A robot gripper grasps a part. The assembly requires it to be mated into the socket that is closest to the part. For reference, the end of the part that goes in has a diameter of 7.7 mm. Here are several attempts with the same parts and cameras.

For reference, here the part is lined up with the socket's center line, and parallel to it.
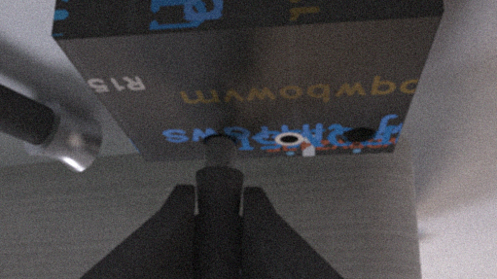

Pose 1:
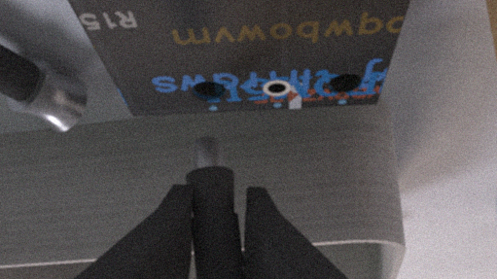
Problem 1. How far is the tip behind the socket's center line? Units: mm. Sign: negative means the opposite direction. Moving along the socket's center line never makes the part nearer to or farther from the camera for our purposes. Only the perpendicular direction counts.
+1.7
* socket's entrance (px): (209, 91)
